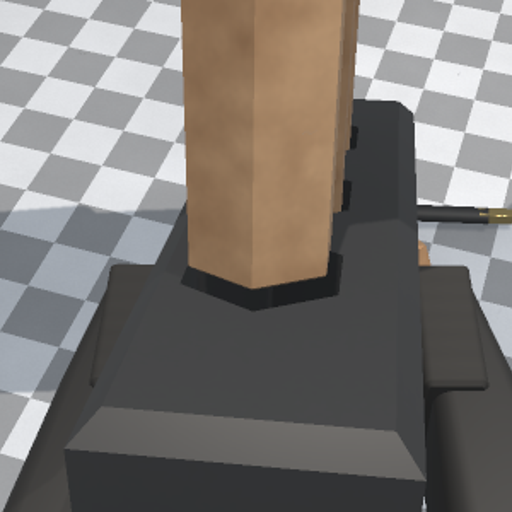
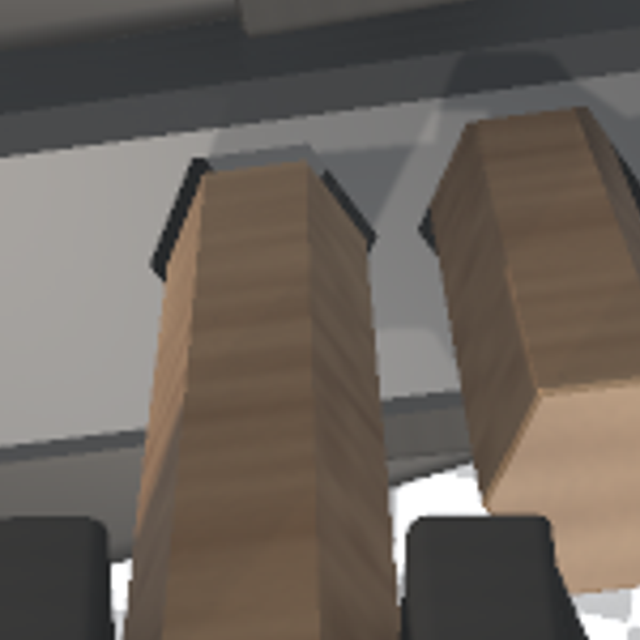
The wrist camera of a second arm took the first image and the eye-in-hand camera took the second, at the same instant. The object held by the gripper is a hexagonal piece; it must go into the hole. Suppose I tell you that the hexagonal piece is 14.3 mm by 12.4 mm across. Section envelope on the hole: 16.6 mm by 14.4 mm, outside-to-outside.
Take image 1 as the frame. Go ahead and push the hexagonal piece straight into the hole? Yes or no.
Yes. It's lined up and straight, so slide it straight in.
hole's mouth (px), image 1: [264, 269]
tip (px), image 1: [261, 256]
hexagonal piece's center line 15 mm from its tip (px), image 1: [264, 93]
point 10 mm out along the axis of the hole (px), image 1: [266, 165]
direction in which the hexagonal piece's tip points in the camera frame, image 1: [-0.02, 0.83, 0.56]
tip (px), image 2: [266, 251]
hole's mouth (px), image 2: [262, 250]
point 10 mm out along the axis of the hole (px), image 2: [262, 298]
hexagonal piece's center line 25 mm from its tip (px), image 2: [264, 382]
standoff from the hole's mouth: 1 mm
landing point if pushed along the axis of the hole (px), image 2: [266, 246]
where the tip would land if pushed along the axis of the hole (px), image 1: [261, 267]
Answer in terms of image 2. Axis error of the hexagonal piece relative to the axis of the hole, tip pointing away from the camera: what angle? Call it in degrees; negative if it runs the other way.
0
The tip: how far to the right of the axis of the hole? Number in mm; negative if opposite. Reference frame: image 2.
0
